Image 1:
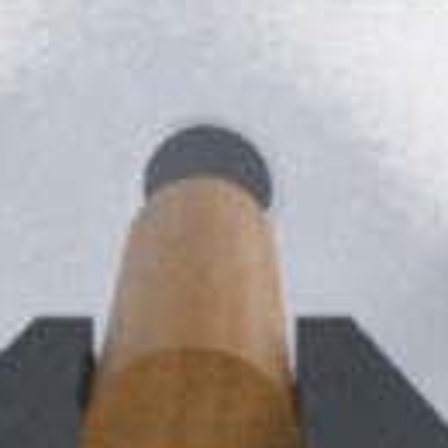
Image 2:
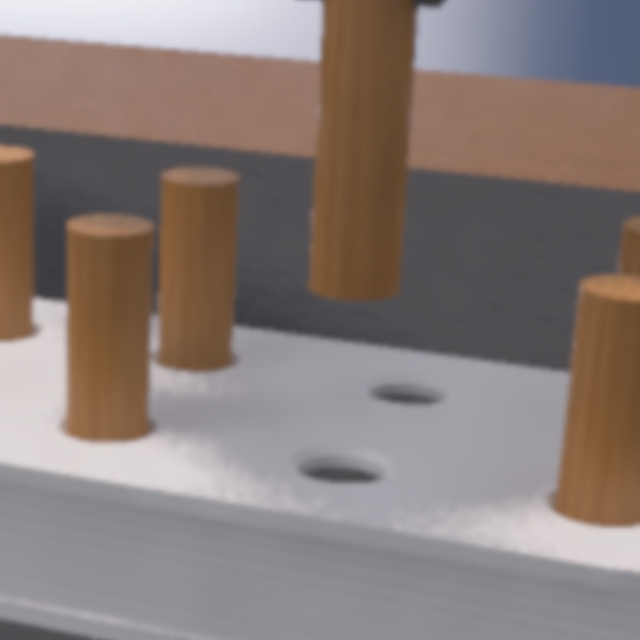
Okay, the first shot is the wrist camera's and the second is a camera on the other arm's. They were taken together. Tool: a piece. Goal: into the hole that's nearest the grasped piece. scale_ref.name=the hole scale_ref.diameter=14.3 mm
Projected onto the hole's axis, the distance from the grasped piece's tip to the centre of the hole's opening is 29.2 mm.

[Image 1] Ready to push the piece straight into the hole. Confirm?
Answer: Yes. It's lined up and straight, so push it straight in.
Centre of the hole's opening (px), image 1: [206, 192]
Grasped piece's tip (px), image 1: [200, 252]
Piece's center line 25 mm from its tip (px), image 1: [197, 319]
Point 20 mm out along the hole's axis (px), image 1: [203, 231]
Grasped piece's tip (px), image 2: [354, 288]
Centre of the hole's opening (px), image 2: [342, 464]
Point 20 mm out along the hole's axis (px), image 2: [350, 345]
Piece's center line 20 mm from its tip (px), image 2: [361, 159]
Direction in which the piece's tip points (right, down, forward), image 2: [-0.01, 0.92, 0.39]
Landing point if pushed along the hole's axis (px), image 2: [342, 464]
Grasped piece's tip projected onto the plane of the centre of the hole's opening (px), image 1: [206, 192]
